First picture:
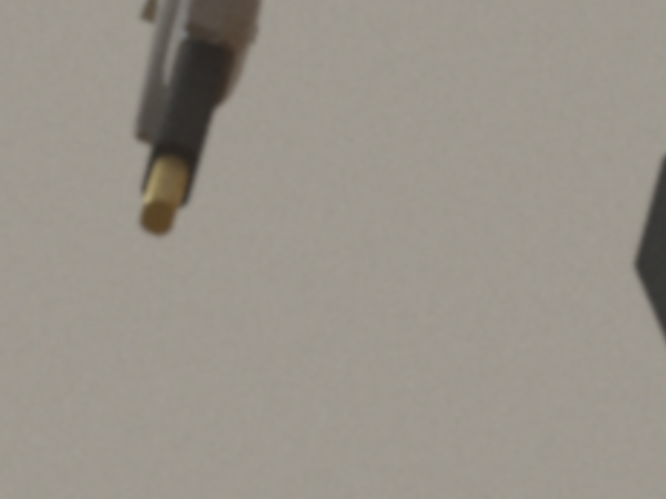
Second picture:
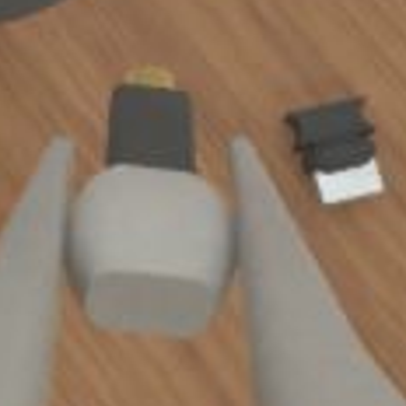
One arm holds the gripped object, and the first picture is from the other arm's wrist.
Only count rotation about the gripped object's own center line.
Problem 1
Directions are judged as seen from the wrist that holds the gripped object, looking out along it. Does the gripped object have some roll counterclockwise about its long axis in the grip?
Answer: no
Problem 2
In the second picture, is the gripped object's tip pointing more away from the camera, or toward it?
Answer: away
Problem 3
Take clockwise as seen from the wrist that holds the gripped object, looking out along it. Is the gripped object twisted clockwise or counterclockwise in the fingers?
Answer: clockwise
